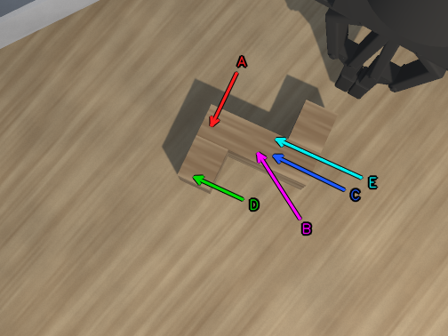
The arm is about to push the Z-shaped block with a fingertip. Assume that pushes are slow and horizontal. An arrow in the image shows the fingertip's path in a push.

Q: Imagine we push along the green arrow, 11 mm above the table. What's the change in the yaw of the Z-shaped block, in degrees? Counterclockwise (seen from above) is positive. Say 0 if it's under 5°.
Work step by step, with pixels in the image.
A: The push goes from (242, 199) to (194, 177).
In the image, it goes mostly left.
The center of mass is at (257, 148).
The push's line passes below the center of mass.
Pushing left, below the center of mass, turns it clockwise.
Answer: -20
